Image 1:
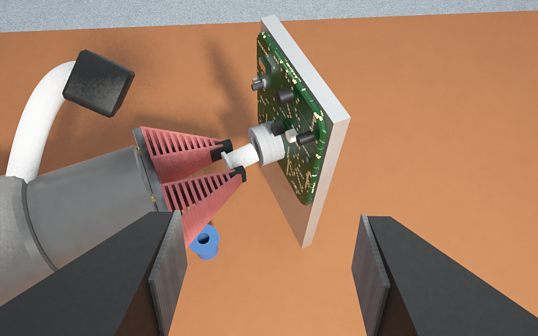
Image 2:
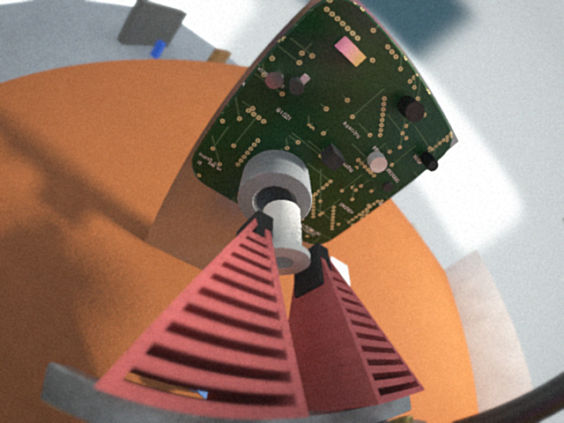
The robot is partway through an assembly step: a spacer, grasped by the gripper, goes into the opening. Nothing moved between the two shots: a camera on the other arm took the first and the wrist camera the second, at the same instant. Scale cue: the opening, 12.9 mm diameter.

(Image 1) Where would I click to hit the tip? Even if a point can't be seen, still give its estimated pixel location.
[253, 152]
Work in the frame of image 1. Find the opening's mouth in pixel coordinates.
[255, 147]
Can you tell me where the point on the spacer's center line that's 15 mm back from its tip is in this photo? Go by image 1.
[232, 162]
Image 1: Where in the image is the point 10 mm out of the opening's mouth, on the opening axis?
[241, 152]
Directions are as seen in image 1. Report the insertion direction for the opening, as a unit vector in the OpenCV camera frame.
[0.91, -0.34, 0.23]
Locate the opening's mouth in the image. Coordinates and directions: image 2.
[274, 203]
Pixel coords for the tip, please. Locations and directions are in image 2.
[281, 212]
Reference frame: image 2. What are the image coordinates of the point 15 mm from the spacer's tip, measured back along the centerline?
[281, 250]
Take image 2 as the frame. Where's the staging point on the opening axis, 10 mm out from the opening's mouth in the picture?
[273, 224]
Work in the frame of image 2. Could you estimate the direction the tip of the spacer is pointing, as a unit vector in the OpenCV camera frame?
[-0.01, -0.76, 0.65]
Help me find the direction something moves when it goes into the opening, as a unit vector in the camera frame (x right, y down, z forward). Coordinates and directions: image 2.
[-0.01, -0.69, 0.73]
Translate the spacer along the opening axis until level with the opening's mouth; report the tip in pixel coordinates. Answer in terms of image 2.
[281, 207]
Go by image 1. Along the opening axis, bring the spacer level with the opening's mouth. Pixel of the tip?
[257, 150]
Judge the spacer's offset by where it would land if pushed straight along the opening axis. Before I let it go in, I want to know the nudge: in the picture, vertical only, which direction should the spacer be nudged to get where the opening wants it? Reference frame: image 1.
Up
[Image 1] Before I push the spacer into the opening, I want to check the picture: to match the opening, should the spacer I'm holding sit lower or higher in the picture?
higher
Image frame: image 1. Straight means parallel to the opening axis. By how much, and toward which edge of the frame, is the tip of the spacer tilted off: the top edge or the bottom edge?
6° toward the top edge
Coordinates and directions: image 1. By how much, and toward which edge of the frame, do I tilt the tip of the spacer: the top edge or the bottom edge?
6° toward the bottom edge
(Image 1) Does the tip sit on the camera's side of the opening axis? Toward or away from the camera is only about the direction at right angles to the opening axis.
Yes
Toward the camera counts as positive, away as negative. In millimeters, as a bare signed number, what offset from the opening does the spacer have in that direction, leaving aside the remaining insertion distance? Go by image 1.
1.8
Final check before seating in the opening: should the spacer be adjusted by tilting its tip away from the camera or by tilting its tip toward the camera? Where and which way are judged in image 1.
It should be adjusted by tilting its tip 2° away from the camera.
